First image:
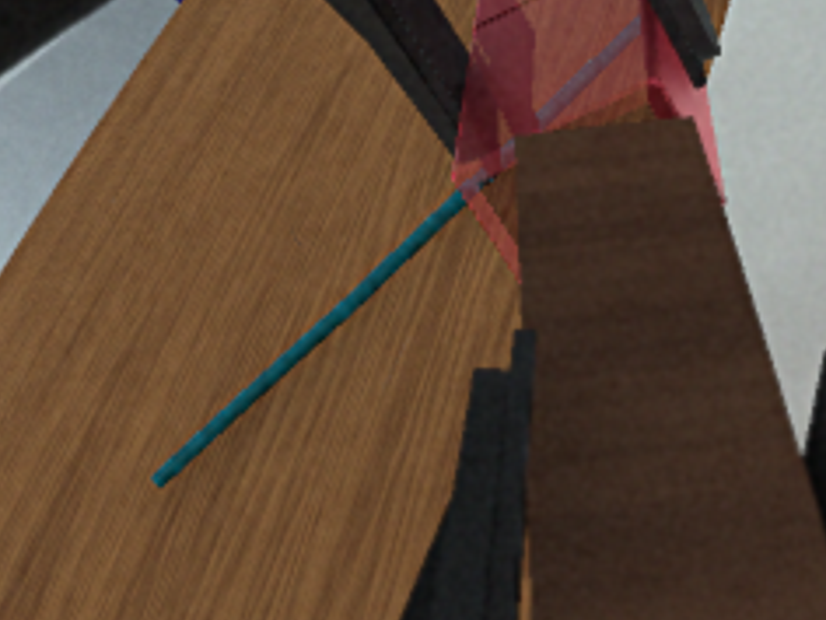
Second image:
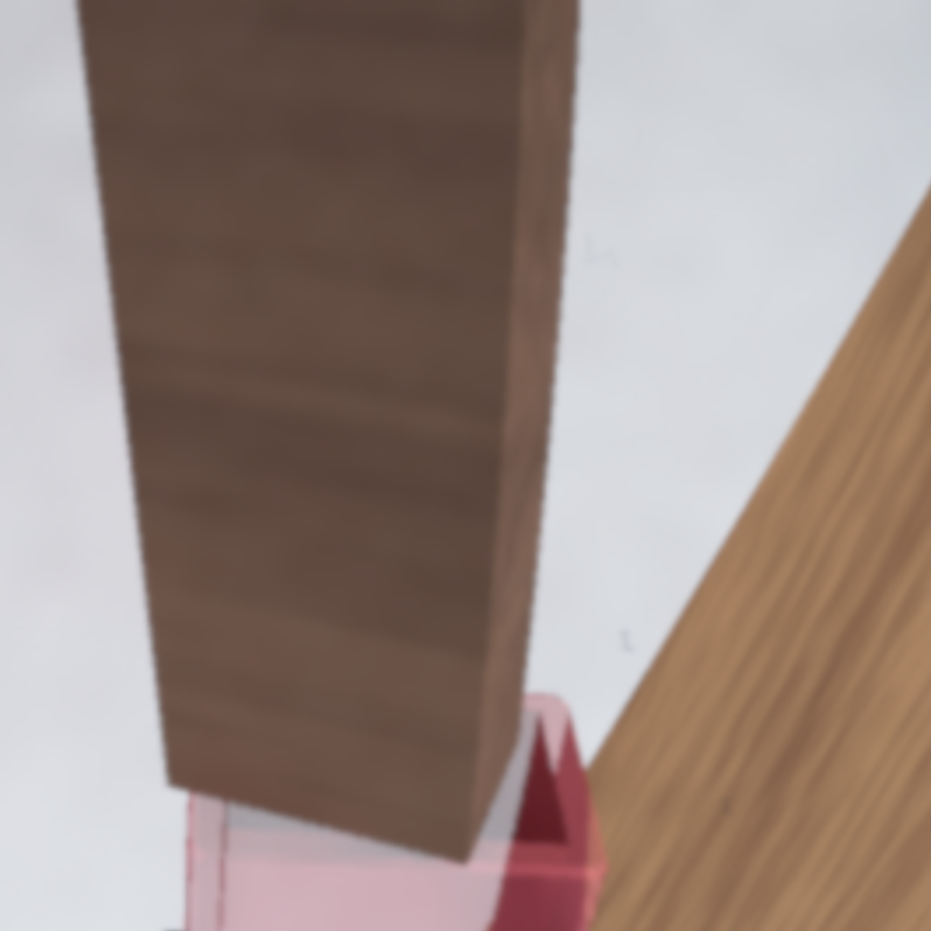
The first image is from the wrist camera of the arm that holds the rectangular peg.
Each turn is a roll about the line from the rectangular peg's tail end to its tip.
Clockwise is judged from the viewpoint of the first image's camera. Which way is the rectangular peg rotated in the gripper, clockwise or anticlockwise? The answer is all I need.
anticlockwise
